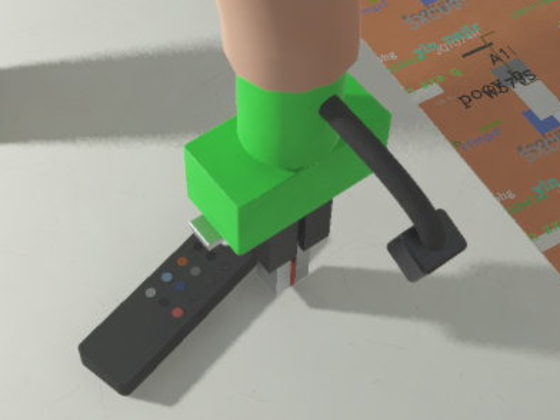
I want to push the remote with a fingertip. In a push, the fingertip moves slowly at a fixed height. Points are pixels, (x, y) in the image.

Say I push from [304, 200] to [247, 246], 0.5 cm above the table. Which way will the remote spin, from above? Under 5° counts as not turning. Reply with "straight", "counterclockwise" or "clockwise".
straight
